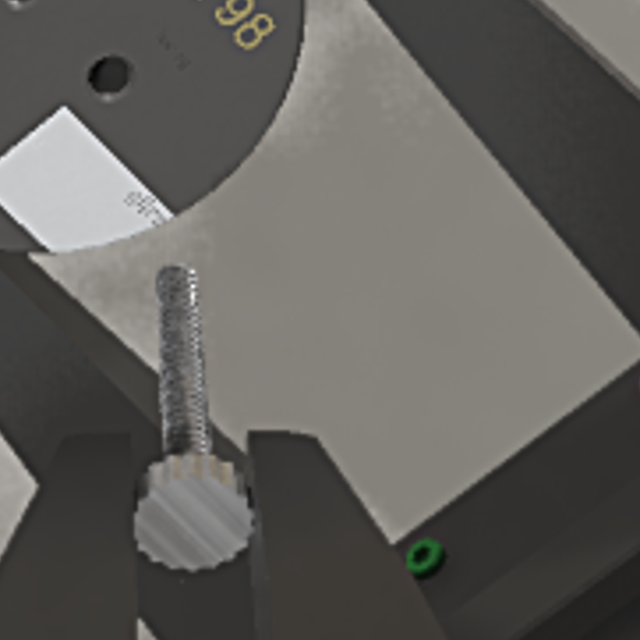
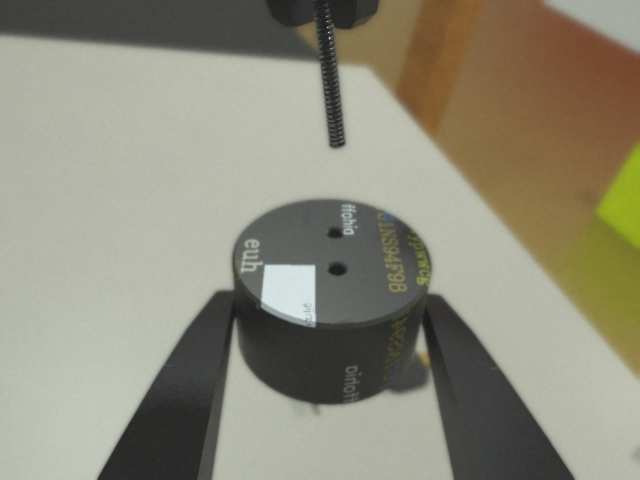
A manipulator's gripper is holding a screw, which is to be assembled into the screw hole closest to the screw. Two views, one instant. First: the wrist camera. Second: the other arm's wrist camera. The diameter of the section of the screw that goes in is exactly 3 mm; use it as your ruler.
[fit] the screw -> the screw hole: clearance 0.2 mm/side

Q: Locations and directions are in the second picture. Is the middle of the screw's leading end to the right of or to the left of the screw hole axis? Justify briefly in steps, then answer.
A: Tip at (337, 145), screw hole at (337, 268)
Gap along the axis ≈ 26.5 mm
Pushed straight in, it lands at (329, 269)
Its miss has a component of 7.5 px to the left
Scale that way ≈ 5.27 px/mm
Offset = 7.5 / 5.27 = 1.4 mm
=> Left

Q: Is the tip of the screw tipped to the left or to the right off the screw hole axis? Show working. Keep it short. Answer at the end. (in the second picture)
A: Tip at (337, 145)
20 mm back along its center line: (323, 14)
If it were straight, that would be at (346, 17)
The difference has a component of 23.4 px to the left
At about 7.12 px/mm, that's 23.4 / 7.12 = 3.3 mm
Its back end leans asin(3.3 / 20) = 9° that way, so its tip points to the right
=> Right

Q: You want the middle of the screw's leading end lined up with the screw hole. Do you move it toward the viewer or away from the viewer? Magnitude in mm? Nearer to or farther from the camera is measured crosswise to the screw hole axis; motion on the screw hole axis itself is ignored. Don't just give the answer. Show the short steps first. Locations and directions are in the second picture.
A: The second picture: tip at (337, 145), screw hole at (337, 268)
The first picture: tip at (176, 278), screw hole at (110, 78)
Let g be the gap along the axis, d the offset away from the second picture's camera, and s the offset to the right in the second picture
s ≈ -1.4 mm
In the second picture it looks 19.6 mm out along the axis: 0.76 g + 0.66 d + 0.01 s = 19.6
In the first picture it looks 14.2 mm out along the axis: 0.51 g - 0.84 d - 0.2 s = 14.2
Solving: g = 26.3 mm, d = -0.6 mm
=> 0.6 mm away

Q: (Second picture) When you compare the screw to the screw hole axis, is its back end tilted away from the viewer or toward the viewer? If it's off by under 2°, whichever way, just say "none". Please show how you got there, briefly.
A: If it were straight, the screw would be seen about 62° from end-on
It's seen about 68° from end-on
Its back end leans 68 - 62 = 6° away from the viewer, so its tip points toward the viewer
=> Away

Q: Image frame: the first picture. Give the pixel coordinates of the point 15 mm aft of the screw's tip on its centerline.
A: (185, 418)

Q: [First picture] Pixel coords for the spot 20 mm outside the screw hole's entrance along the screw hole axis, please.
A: (167, 212)

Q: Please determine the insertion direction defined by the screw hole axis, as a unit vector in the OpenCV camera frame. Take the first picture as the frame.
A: [-0.24, -0.51, 0.82]

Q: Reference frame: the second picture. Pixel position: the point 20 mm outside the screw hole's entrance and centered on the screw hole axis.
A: (344, 178)

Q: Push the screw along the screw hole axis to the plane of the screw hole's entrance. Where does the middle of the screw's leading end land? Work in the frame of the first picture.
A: (99, 93)

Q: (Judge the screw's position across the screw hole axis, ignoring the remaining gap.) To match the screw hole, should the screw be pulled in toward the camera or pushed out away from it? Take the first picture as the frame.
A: Pulled in

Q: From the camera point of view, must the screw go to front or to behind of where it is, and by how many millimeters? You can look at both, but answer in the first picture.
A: To front, 0.9 mm
